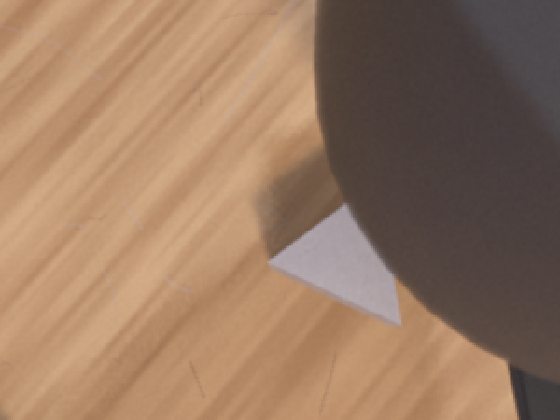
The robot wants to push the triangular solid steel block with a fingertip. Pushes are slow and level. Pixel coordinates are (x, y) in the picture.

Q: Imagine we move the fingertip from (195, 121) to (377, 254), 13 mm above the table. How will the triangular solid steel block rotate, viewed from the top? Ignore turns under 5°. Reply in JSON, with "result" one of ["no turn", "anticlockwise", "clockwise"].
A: {"result": "clockwise"}

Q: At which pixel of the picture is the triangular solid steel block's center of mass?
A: (345, 259)

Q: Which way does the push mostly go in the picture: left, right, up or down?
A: right
